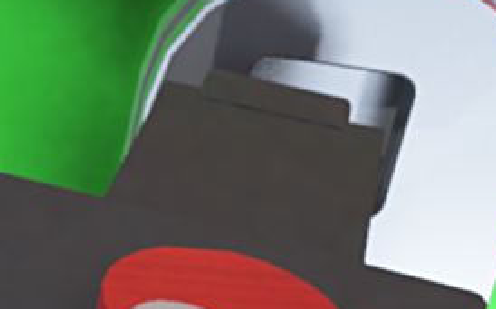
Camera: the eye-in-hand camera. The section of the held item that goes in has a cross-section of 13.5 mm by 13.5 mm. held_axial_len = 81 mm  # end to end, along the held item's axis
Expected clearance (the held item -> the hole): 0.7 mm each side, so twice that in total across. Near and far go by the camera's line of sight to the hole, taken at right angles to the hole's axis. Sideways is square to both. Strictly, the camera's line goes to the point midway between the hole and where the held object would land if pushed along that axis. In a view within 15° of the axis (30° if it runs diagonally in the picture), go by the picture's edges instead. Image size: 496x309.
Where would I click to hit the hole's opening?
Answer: (316, 138)

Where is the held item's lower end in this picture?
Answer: (264, 146)

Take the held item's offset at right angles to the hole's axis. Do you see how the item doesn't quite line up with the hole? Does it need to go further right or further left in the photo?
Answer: It needs to go further right.

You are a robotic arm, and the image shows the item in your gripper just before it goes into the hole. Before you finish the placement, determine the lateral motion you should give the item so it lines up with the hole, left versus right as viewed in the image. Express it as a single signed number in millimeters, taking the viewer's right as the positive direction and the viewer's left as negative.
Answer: +4.7 mm

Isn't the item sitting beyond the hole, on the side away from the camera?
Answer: No

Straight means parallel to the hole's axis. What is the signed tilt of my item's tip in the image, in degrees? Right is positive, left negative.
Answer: 11°

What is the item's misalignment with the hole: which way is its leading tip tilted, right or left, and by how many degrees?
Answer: Right, 11 degrees

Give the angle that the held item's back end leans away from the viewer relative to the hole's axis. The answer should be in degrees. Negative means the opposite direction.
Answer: -9

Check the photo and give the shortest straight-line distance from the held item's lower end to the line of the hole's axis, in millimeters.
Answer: 5.3 mm
